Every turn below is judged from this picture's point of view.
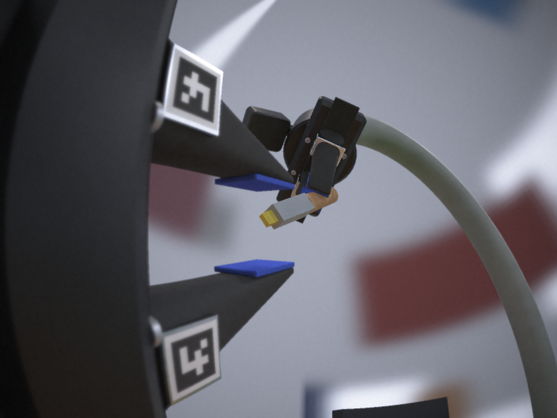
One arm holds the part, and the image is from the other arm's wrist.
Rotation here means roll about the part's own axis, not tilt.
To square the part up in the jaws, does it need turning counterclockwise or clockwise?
Counterclockwise
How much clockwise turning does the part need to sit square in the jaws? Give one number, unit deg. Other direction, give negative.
-19.4
